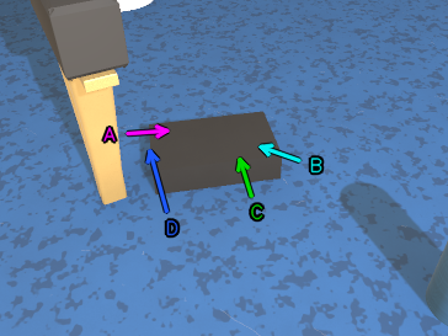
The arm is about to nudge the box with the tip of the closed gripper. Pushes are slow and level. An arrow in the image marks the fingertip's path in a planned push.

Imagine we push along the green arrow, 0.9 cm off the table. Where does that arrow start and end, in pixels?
From [251, 196] to [240, 159]

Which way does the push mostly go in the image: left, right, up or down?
up

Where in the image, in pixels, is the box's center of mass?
[212, 150]

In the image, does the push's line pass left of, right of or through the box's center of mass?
Right of it

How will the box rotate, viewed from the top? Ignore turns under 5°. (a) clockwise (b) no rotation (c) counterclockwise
c
